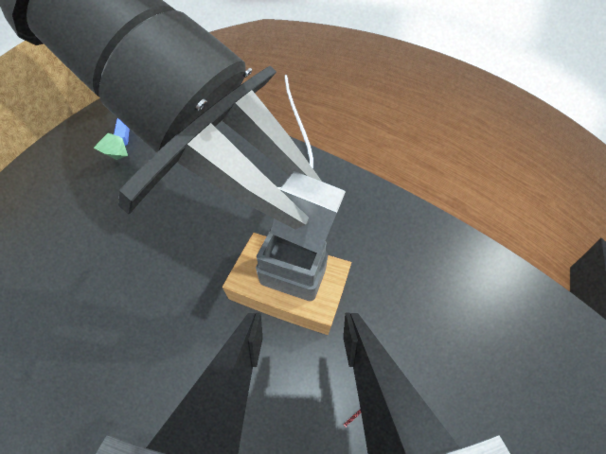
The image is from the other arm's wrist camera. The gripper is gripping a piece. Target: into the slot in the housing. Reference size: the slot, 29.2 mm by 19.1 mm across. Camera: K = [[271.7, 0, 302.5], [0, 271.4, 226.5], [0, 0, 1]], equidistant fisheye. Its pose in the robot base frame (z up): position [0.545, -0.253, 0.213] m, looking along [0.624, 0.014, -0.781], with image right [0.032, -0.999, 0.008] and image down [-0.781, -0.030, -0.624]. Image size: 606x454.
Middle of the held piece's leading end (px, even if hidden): (300,233)
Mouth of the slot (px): (291,249)
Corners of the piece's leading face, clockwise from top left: (283,215), (326,233), (318,253), (272,234)
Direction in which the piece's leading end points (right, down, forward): [-0.21, 0.68, 0.70]
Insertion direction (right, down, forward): [-0.01, 0.62, 0.78]
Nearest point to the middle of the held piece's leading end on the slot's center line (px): (291,234)
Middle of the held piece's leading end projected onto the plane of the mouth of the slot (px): (300,248)

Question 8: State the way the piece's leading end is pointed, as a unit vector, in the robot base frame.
[-0.10, 0.20, -0.97]

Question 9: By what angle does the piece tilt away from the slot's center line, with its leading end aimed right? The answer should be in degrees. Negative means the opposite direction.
-12.1

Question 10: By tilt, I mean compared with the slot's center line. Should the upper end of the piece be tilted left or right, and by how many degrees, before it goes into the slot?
Left, 12.1 degrees

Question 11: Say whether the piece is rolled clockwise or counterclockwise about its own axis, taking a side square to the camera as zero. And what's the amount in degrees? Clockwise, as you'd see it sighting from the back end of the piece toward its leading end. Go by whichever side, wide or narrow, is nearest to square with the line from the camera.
Clockwise, 7.3°

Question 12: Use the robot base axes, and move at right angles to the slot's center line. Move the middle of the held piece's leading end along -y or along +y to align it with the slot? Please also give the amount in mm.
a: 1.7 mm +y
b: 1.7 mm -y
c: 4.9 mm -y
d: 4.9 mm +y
d

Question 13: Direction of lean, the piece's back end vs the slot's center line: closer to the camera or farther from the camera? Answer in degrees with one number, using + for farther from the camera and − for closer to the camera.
5.3

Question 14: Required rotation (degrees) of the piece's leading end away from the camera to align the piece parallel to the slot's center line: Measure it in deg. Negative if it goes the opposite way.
5.3

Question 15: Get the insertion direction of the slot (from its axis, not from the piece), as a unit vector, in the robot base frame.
[0.00, 0.00, -1.00]
